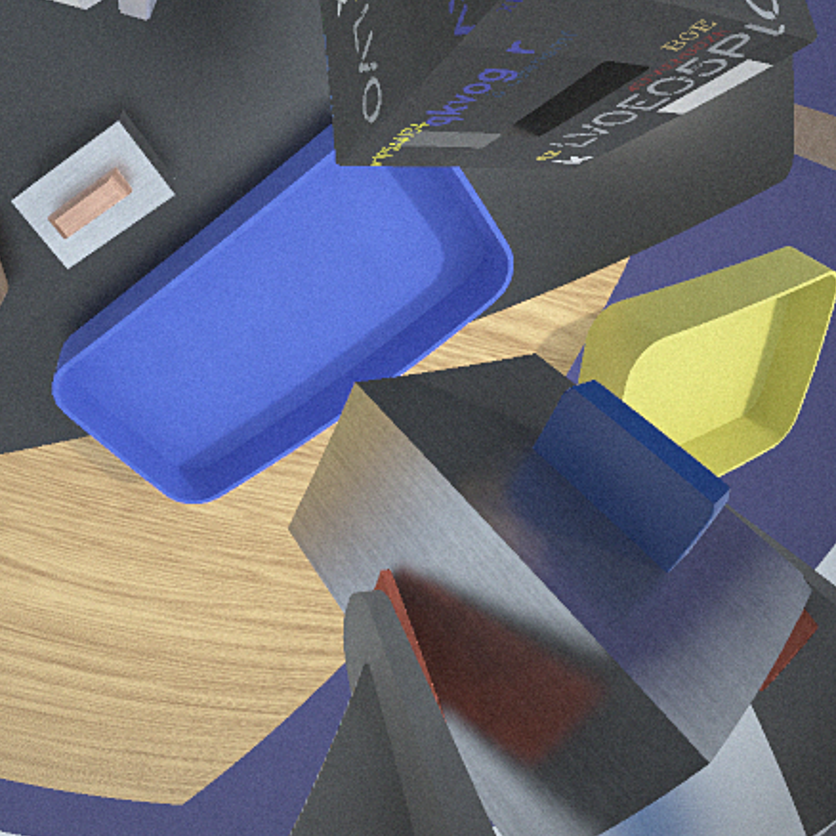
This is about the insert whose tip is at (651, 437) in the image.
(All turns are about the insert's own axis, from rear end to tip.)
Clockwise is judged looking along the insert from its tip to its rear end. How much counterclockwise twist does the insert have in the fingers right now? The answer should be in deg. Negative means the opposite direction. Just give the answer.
+20
